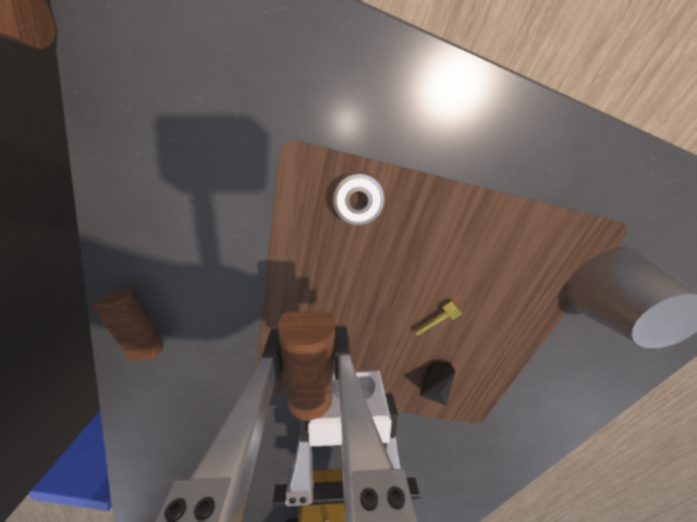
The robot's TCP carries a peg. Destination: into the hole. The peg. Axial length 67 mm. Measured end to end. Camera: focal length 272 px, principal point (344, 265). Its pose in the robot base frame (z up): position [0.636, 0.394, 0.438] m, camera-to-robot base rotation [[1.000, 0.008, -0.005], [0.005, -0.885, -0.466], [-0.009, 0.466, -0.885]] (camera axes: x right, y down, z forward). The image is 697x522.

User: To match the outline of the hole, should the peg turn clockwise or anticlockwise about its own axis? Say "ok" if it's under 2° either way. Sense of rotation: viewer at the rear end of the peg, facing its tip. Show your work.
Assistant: Across its tip, its midline runs from (287, 398) to (332, 397)
Matched to the hole, that would run from (287, 398) to (332, 397)
So it's rolled about 0°
Answer: ok
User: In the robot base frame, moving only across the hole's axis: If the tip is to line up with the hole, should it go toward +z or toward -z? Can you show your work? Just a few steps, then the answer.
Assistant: Move to the right ≈ 28.9 mm, along [1.00, -0.01, -0.06]
Move further from the camera ≈ 13.0 mm, along [-0.06, -0.09, -0.99]
z: 28.9 × -0.06 + 13.0 × -0.99 = -14.6 mm
Answer: -z
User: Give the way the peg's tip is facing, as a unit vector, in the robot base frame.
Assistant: [-0.04, -1.00, -0.09]
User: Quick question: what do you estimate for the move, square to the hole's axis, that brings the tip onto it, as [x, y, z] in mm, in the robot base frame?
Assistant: [28.1, -1.4, -14.6]
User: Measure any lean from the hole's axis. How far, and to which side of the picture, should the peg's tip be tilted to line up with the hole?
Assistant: 2° to the right
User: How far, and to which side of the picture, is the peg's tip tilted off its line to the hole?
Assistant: 2° to the left
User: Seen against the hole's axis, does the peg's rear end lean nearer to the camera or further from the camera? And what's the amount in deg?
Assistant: 11° nearer
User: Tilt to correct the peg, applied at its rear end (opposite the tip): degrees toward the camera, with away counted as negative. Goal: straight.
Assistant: -11°
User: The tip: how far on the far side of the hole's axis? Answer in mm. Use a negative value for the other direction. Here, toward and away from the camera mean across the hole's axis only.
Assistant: -13.0
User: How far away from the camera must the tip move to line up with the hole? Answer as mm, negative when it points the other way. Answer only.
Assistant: 13.0
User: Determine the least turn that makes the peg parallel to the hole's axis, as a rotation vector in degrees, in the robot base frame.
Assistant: [-11, 0, 2]
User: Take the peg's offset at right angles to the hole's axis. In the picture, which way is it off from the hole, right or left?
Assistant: left
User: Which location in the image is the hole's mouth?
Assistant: (353, 383)
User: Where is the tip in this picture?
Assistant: (310, 397)
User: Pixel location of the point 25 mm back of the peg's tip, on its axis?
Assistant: (309, 373)
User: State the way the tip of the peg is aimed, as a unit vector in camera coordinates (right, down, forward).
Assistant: [-0.04, 0.84, 0.54]
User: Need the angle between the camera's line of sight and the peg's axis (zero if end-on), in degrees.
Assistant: 31
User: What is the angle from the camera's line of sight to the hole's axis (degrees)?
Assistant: 44
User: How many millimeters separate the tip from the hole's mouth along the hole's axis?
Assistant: 2.8 mm
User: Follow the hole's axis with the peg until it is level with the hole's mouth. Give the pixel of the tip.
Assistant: (310, 400)
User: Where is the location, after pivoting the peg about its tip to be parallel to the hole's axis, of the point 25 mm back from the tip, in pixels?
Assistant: (308, 367)
